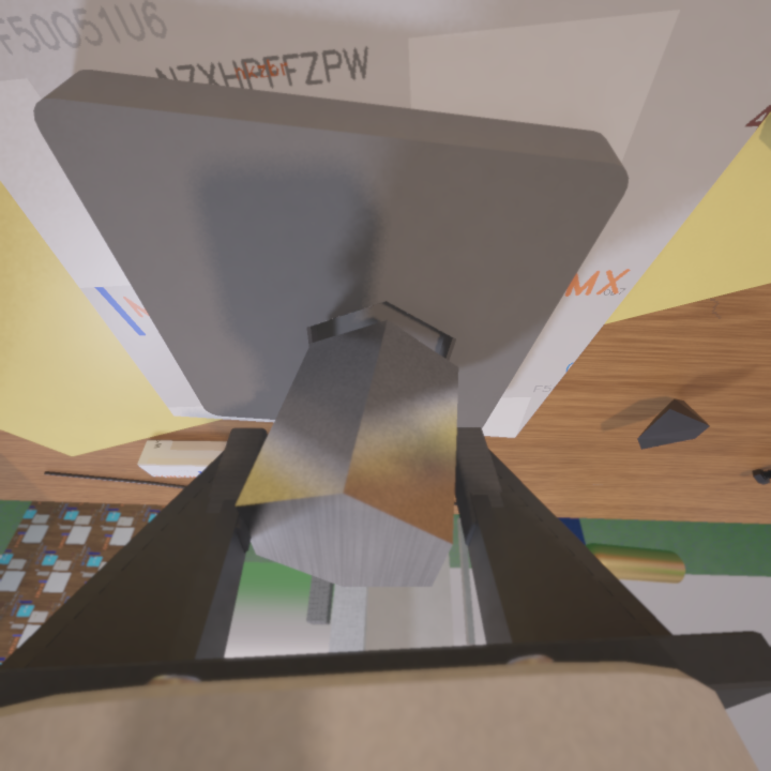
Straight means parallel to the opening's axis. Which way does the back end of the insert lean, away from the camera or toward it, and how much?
Toward the camera, 10 degrees.

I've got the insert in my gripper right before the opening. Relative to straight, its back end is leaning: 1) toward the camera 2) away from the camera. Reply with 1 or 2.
1

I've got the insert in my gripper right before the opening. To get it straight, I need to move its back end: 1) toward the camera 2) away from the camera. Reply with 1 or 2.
2

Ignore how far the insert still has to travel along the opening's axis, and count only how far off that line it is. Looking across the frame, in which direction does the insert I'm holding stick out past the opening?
To the right.

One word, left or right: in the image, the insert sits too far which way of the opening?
right

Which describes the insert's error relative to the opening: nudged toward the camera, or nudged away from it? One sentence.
It's nudged toward the camera.

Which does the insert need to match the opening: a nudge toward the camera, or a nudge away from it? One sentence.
It needs a nudge away from the camera.

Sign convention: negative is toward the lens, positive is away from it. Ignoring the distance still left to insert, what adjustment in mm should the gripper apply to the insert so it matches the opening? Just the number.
1

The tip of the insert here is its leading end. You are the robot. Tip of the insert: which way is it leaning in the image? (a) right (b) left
a

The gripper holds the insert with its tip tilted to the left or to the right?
The tip is tilted to the right.
